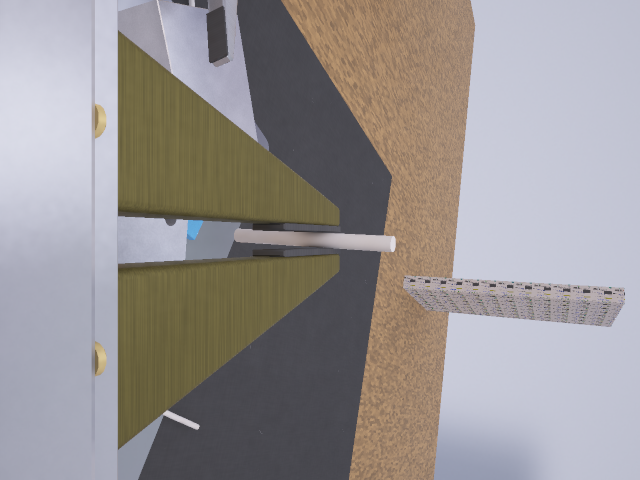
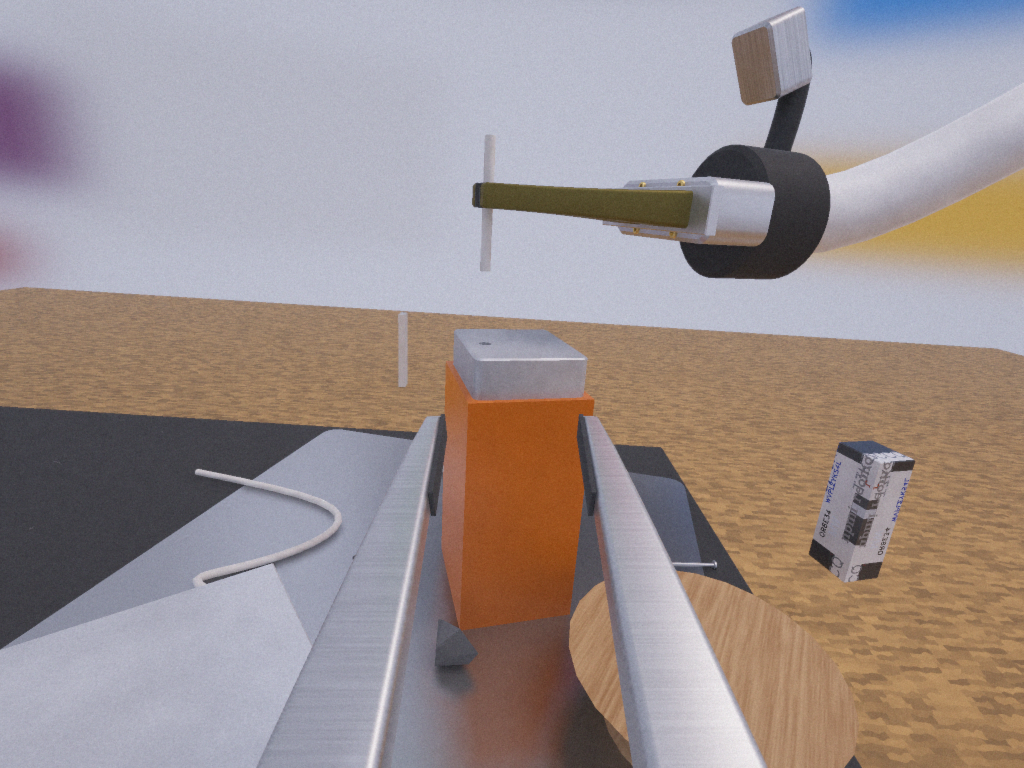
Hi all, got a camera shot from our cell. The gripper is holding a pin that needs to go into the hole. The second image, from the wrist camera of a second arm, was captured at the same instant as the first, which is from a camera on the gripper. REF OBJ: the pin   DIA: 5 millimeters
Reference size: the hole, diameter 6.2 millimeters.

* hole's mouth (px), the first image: (170, 218)
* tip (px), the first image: (238, 235)
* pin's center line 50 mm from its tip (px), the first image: (363, 242)
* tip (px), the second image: (485, 271)
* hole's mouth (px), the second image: (485, 343)
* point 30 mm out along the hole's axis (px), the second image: (488, 281)
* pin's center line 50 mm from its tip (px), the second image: (489, 159)
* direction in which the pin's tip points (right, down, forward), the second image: [-0.05, 0.96, 0.27]
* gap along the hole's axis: 34.3 mm
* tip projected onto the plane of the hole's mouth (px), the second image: (482, 340)
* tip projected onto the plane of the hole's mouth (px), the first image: (170, 234)
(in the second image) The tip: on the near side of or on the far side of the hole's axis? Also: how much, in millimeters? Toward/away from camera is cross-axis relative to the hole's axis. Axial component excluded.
far side, 6.2 mm
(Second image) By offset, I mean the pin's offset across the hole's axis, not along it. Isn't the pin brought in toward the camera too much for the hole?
No
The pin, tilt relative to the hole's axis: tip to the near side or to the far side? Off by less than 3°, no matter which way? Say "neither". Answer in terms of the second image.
neither
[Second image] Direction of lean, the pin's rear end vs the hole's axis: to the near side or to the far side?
far side
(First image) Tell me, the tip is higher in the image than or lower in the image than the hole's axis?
lower
